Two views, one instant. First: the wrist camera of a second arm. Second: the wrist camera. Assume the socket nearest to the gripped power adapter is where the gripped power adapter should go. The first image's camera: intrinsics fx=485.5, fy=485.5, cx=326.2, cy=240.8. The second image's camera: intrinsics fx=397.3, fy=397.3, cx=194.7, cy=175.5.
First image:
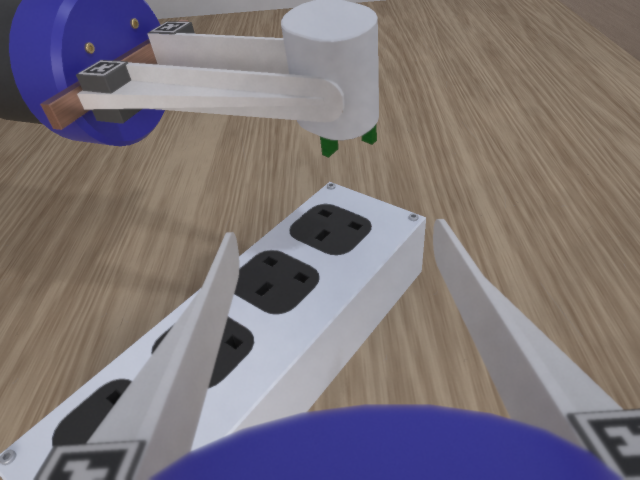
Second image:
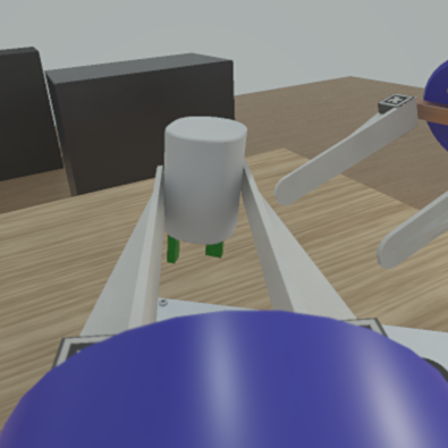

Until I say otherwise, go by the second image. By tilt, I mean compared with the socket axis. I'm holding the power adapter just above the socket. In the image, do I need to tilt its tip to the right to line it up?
Yes

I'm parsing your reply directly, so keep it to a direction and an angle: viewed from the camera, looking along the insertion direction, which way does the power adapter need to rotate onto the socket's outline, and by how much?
counterclockwise 2°

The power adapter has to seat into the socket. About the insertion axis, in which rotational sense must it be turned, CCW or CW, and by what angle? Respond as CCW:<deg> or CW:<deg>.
CCW:2

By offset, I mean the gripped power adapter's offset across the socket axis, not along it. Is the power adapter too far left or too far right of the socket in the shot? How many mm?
Right, 3.1 mm

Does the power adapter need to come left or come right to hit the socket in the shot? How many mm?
Left, 3.1 mm

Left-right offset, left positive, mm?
-3.1 mm

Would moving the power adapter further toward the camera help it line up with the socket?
Yes
